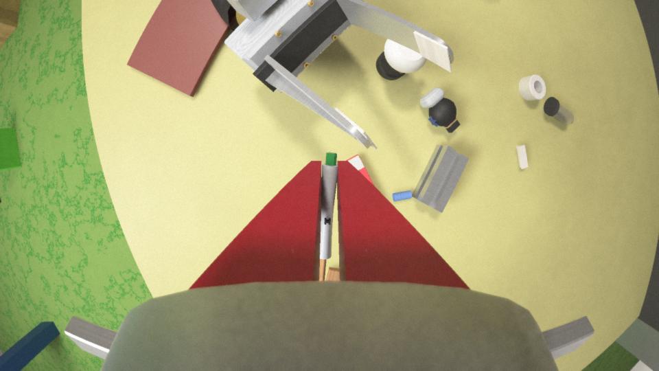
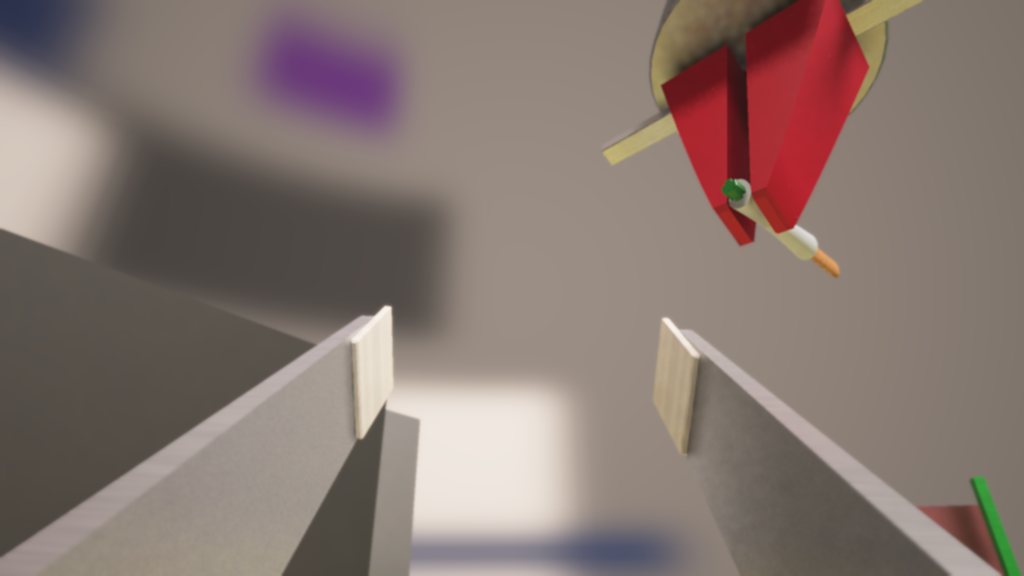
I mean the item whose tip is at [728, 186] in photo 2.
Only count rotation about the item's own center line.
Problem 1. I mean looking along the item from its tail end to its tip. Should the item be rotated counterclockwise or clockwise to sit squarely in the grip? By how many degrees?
counterclockwise, 6°
